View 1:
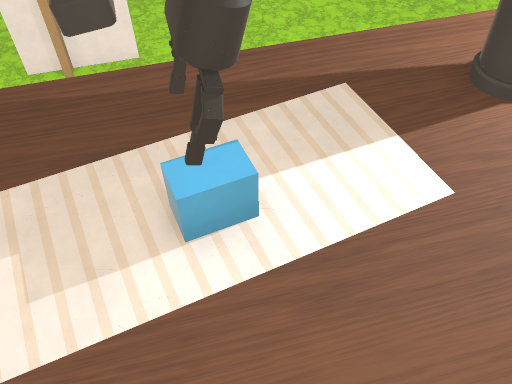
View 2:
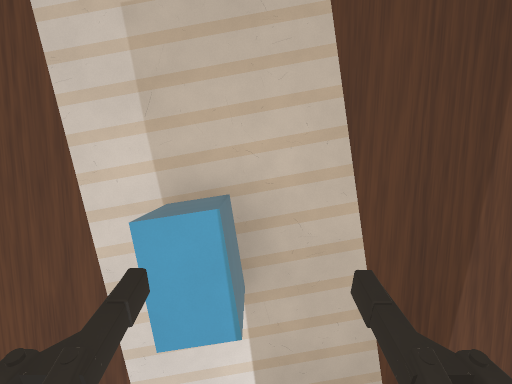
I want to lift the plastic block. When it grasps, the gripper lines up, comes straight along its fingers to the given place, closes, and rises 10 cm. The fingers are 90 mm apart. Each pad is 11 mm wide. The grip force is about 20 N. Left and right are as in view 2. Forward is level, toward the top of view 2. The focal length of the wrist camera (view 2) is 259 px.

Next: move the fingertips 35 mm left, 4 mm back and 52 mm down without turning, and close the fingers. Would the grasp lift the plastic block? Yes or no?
Yes
